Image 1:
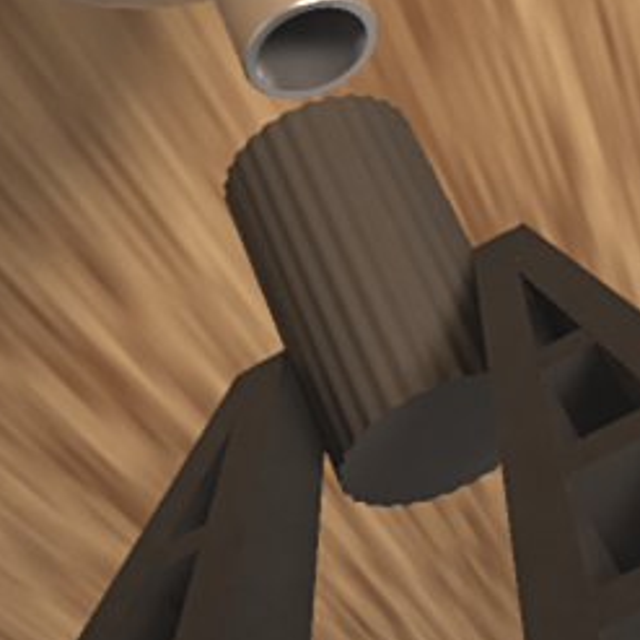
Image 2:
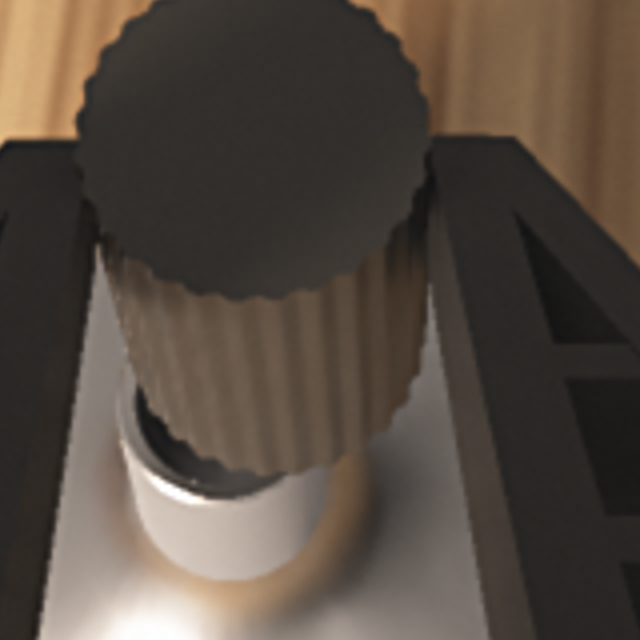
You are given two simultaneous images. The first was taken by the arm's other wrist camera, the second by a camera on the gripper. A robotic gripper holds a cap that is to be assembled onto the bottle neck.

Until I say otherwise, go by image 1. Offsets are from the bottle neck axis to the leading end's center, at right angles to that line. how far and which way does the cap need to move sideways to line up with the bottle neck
3 mm right
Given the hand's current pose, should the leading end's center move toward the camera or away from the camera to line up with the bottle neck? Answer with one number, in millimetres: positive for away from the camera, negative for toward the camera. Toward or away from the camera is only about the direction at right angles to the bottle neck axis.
-1
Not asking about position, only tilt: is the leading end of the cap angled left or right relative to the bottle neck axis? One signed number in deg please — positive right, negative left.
-1
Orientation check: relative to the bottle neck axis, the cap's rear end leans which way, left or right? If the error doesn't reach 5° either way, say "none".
none
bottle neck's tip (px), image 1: (312,50)
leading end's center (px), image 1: (318,165)
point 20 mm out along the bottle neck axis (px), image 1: (392,230)
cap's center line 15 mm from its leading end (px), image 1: (385,310)
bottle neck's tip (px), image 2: (220,399)
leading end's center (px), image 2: (276,327)
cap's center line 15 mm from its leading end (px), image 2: (264,226)
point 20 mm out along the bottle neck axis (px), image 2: (205,278)
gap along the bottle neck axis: 11 mm
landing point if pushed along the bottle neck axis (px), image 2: (280,388)
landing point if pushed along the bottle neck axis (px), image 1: (280,74)
